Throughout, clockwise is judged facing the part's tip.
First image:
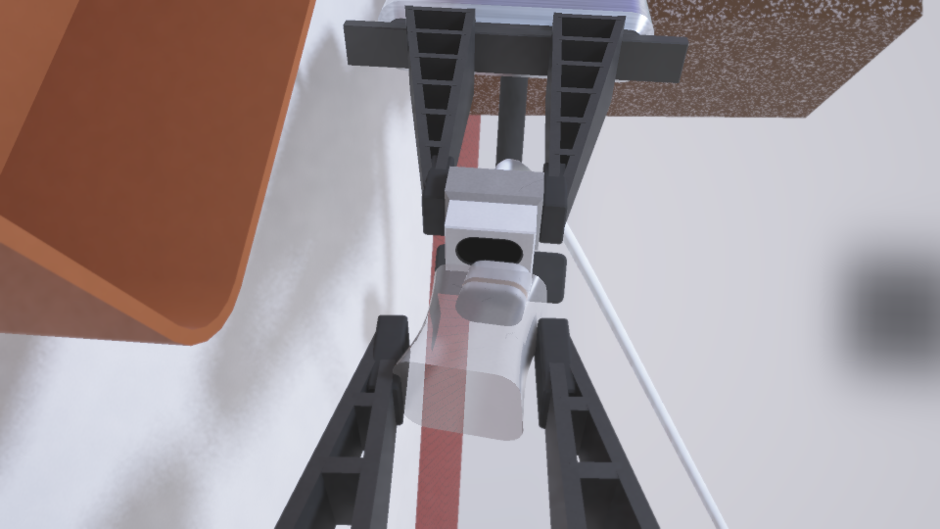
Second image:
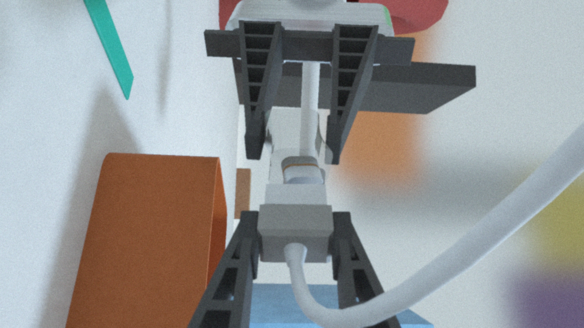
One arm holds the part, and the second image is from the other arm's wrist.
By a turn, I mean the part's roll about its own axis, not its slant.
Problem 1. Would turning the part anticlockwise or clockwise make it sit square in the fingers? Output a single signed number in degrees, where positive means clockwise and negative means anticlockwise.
-6.0
